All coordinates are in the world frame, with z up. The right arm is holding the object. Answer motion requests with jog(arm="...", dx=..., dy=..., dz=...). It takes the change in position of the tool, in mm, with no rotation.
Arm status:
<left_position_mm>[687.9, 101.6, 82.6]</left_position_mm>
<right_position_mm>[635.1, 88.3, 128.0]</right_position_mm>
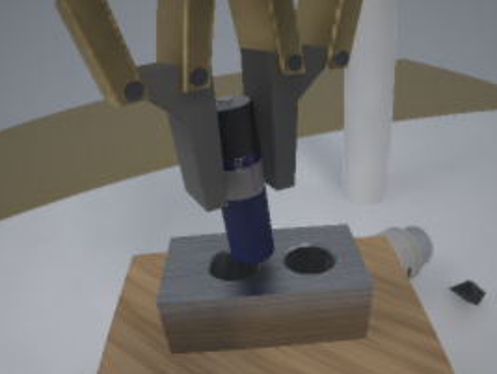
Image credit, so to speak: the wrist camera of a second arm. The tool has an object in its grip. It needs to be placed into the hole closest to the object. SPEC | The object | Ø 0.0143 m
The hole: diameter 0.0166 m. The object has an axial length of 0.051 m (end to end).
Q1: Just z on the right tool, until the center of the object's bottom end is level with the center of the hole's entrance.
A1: jog(arm="right", dx=0.0, dy=0.0, dz=-3.5)
